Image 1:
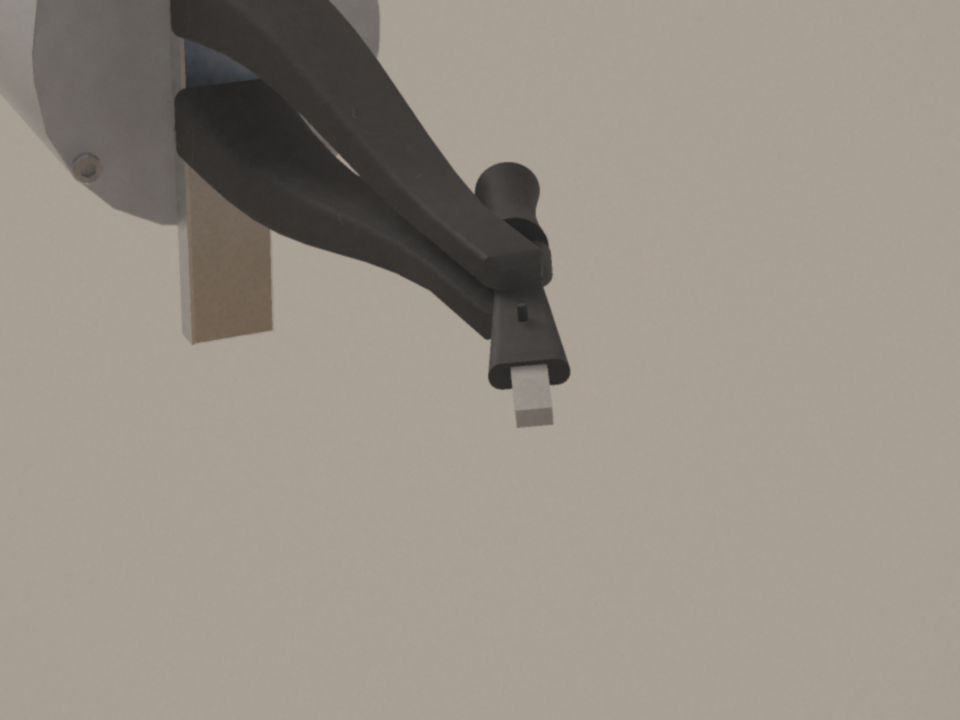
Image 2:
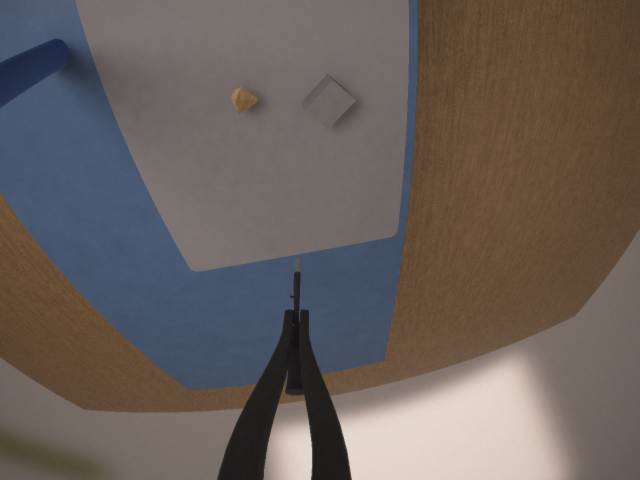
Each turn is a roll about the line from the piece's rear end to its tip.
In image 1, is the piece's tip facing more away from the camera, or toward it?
Toward

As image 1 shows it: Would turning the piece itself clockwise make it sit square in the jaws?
Yes

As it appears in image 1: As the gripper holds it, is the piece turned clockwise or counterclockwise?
Counterclockwise

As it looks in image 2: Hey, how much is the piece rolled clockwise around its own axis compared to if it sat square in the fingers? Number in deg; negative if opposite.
6
